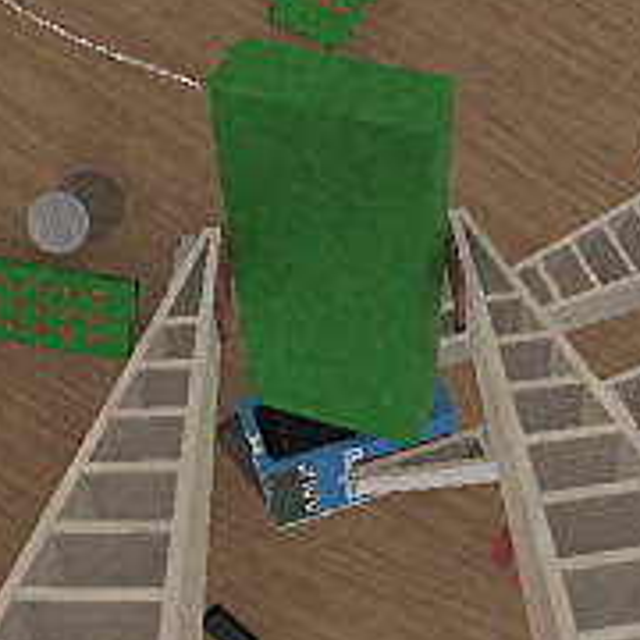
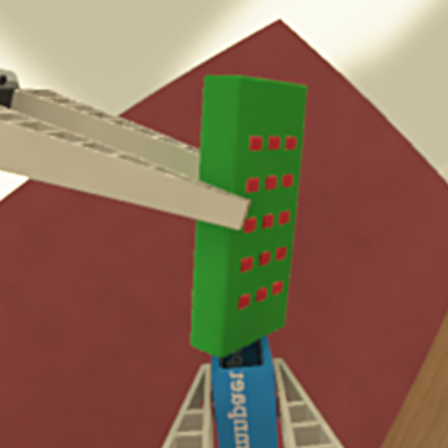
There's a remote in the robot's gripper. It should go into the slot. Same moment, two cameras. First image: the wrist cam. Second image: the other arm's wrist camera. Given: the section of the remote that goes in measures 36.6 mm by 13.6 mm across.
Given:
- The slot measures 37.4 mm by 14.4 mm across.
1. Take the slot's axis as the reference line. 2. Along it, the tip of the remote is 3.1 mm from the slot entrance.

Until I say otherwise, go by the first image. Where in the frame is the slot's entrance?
(345, 406)
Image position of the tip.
(342, 400)
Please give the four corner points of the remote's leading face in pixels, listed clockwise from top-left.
(275, 356), (433, 399), (415, 446), (252, 399)
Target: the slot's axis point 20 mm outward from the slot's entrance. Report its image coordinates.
(341, 362)
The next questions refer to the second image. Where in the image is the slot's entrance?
(240, 344)
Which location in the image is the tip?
(240, 335)
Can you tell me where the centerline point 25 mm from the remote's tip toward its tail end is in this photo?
(245, 265)
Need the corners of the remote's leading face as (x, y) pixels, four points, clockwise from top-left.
(191, 345), (256, 316), (283, 326), (220, 358)
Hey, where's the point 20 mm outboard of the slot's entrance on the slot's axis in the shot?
(235, 288)
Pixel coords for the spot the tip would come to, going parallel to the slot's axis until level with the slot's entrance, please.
(240, 344)
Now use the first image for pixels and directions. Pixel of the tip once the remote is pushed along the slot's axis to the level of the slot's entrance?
(343, 406)
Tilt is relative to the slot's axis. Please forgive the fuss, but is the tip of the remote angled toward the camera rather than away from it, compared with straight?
Yes
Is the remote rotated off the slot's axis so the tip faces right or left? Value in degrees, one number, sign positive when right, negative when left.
-1
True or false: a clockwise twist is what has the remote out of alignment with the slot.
True
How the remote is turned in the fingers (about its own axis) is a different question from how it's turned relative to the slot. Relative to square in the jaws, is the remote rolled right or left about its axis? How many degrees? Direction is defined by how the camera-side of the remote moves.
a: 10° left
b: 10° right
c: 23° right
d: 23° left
d
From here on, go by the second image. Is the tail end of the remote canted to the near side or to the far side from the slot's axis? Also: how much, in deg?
Near side, 4°
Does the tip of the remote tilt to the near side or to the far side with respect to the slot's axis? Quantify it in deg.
Far side, 4°
